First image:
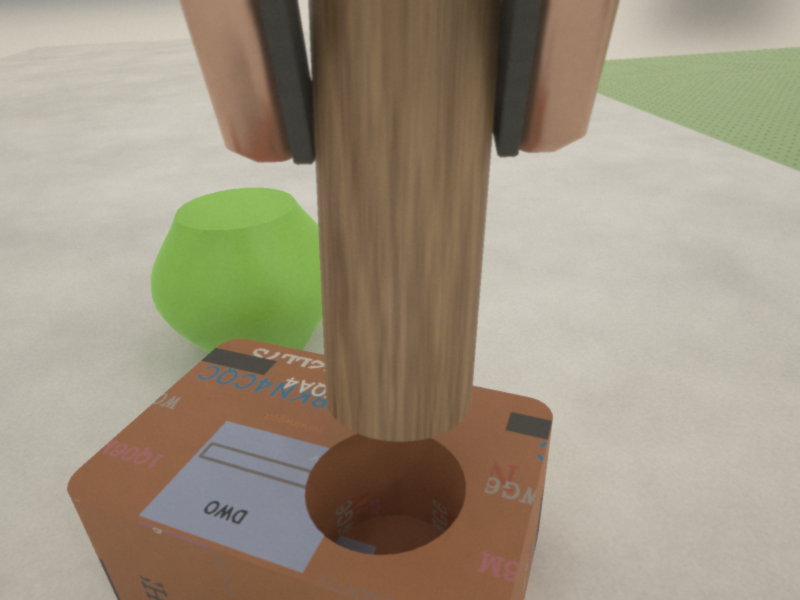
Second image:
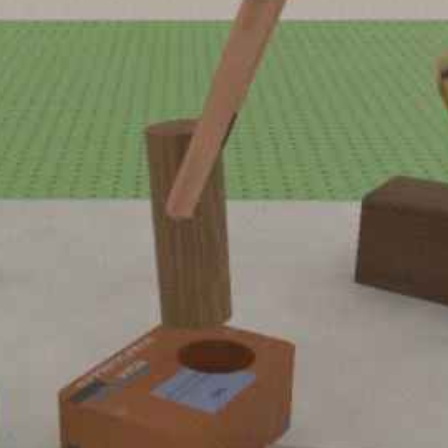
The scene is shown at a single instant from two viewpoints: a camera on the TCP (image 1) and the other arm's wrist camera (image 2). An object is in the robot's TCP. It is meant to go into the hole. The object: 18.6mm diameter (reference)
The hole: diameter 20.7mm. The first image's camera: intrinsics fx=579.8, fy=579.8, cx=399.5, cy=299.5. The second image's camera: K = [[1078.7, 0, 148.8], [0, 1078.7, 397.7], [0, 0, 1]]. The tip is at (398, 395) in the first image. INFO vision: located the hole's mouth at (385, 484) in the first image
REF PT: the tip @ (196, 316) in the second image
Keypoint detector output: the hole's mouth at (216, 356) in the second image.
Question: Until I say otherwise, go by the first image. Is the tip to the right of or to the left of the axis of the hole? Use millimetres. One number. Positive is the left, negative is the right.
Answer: -2.4

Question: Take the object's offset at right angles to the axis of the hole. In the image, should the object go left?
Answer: Yes

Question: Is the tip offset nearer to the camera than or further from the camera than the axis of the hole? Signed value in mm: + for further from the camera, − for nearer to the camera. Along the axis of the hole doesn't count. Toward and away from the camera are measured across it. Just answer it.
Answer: 5.6

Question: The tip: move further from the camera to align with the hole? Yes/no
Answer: no

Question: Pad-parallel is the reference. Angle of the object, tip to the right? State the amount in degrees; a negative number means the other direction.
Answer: -3

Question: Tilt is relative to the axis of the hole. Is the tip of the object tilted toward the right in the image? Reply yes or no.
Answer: no

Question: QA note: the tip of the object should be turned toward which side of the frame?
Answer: Right

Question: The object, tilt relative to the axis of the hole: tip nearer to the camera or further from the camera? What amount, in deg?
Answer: nearer, 5 degrees
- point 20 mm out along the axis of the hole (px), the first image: (376, 357)
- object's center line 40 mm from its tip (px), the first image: (404, 58)
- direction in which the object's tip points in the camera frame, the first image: [-0.01, 0.91, 0.42]
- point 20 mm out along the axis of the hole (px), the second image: (218, 285)
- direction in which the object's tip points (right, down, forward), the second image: [0.09, 0.91, 0.42]
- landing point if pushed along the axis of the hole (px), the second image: (196, 350)
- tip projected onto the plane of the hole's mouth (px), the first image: (401, 451)

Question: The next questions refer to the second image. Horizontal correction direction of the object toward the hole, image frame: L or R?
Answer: R

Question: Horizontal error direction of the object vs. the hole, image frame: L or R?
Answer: L
